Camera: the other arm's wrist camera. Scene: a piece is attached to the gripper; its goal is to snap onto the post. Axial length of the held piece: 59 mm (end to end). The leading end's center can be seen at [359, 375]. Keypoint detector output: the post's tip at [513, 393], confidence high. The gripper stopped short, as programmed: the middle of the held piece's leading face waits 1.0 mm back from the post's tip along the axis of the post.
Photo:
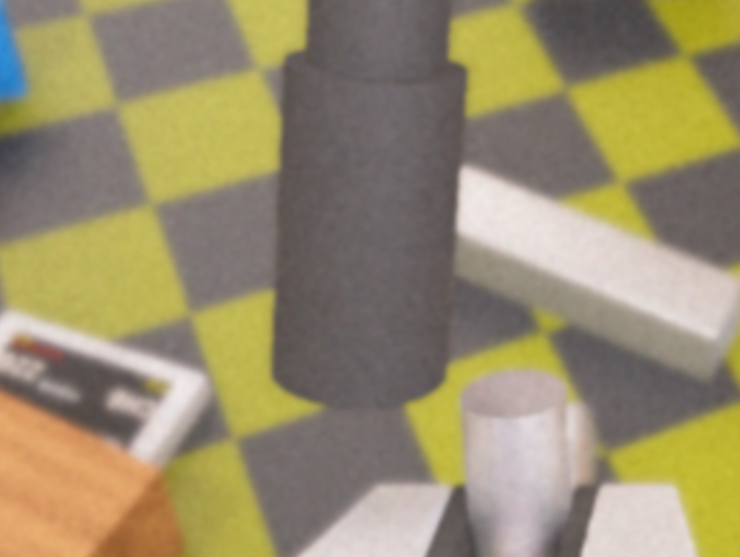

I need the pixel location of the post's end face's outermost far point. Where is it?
[509, 370]

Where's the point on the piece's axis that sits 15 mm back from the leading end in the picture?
[370, 186]

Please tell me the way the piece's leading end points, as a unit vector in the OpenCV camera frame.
[-0.11, 0.96, 0.24]

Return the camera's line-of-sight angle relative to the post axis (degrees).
63

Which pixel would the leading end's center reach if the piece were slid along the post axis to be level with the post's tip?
[360, 387]

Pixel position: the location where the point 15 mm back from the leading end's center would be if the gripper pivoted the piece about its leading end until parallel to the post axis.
[342, 190]

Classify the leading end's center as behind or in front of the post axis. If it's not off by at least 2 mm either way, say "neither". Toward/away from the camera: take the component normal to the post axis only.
Behind

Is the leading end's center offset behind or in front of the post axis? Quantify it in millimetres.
3.6 mm behind

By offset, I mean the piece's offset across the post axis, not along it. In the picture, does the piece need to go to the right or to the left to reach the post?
It needs to go to the right.

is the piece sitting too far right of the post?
no

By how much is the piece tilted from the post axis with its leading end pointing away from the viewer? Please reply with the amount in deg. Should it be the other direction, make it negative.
-3

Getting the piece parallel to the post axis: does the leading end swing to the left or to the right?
Right
